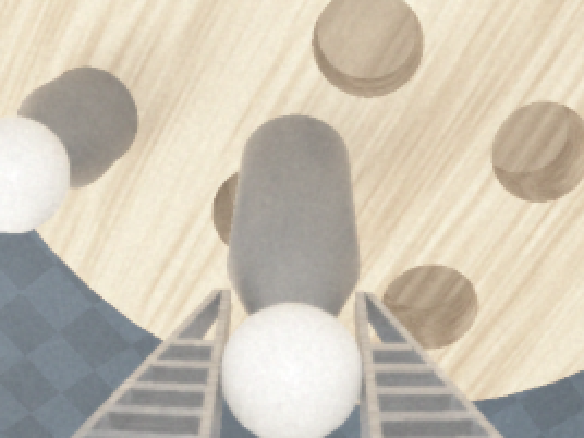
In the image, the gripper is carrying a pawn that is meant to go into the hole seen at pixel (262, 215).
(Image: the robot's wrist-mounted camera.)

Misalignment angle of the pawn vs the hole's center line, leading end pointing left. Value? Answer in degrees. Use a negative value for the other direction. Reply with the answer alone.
7
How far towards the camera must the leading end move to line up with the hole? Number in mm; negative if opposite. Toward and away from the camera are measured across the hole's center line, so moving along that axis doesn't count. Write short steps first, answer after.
Leading end at [295, 162], hole at [262, 215]
Gap along the axis ≈ 5.1 mm
Pushed straight in, it lands at [297, 155]
Its miss has a component of 67.1 px closer to the camera
Scale that way ≈ 3.8 px/mm
Offset = 67.1 / 3.8 = 17.7 mm
Answer: -17.7
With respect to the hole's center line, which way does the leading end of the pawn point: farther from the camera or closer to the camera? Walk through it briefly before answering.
If it were straight, the pawn would be seen about 19° from end-on
It's seen about 30° from end-on
Its rear end leans 30 - 19 = 11° farther from the camera, so its leading end points closer to the camera
Answer: closer
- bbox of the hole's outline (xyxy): [212, 166, 314, 261]
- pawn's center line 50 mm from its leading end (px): [292, 303]
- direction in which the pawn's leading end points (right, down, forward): [0.02, -0.56, 0.83]
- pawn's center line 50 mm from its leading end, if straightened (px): [271, 252]
